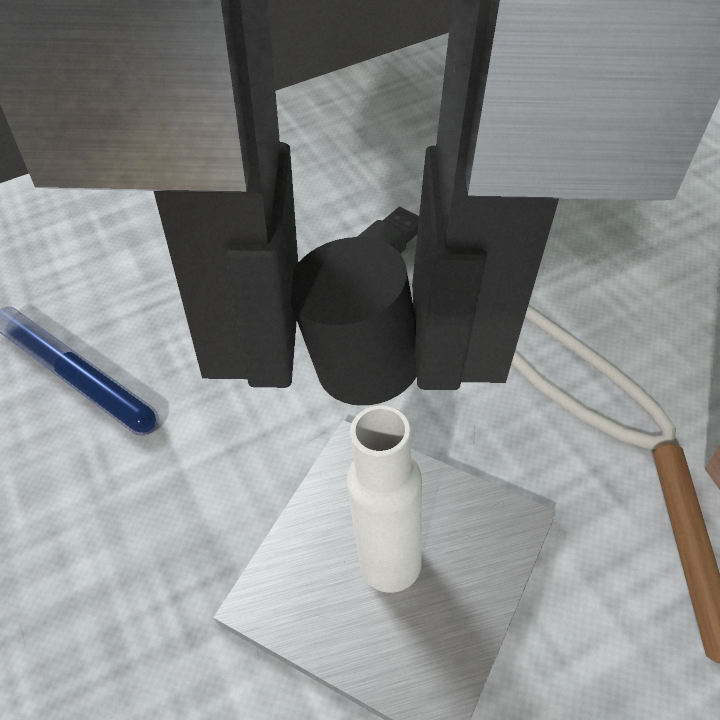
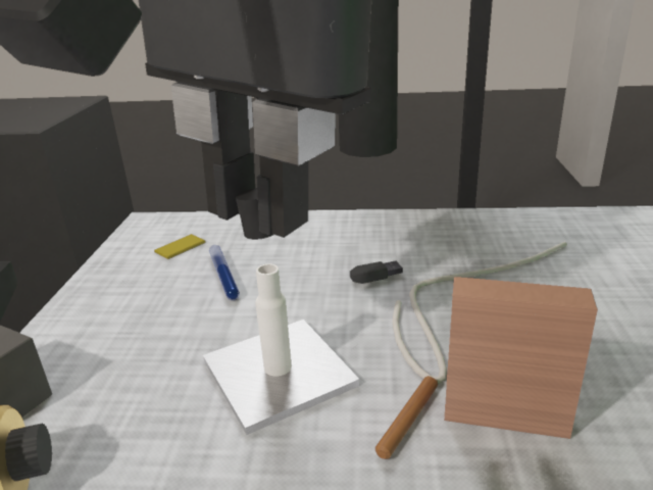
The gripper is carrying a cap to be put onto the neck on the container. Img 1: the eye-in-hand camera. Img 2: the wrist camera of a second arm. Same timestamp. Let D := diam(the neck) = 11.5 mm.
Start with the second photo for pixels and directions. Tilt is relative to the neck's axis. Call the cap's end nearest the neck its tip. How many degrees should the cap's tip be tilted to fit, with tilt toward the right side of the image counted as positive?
-5°
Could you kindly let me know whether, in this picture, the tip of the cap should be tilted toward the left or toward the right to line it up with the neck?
The tip should be tilted toward the left.
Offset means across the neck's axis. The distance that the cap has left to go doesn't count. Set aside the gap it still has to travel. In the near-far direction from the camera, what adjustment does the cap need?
Move it nearer the camera.
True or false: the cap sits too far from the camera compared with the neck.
True
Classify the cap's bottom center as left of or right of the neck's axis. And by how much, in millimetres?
left, 0.5 mm
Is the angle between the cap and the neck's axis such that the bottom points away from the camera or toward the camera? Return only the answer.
toward
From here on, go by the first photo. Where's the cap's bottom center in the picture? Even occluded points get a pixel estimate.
[369, 362]
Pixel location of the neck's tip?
[380, 429]
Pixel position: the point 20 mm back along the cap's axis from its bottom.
[346, 279]
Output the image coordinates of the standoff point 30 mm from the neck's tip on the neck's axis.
[372, 326]
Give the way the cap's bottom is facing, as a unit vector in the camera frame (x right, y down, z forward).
[0.17, 0.62, 0.77]
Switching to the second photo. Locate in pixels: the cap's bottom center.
[262, 232]
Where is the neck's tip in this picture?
[267, 269]
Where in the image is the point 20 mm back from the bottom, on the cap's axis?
[254, 194]
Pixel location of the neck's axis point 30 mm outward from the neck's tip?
[261, 215]
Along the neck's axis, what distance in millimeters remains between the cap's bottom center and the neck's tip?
20.3 mm
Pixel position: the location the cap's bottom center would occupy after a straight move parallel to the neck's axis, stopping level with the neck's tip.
[266, 268]
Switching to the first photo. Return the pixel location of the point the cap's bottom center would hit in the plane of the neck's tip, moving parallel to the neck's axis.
[375, 428]
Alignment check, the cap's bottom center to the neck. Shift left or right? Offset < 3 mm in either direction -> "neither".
neither
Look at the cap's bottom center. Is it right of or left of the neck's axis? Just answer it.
left
